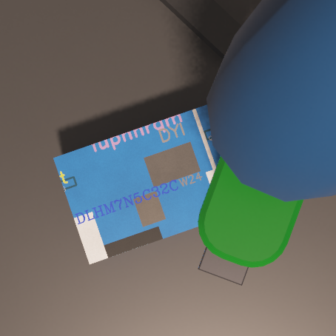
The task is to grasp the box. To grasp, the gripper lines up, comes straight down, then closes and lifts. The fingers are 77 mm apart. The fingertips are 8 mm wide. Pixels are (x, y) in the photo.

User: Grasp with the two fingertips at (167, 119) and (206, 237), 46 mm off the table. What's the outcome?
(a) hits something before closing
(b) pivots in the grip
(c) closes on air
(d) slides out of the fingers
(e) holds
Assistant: c
